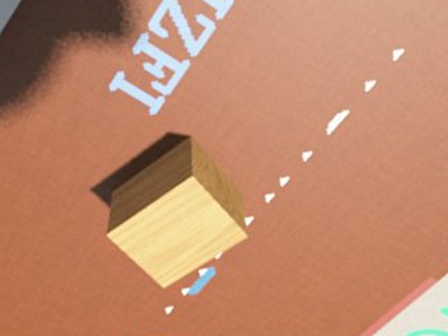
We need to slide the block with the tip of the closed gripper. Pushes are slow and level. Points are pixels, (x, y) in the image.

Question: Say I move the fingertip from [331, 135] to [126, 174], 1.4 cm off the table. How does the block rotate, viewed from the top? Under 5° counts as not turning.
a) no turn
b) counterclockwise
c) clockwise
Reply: b
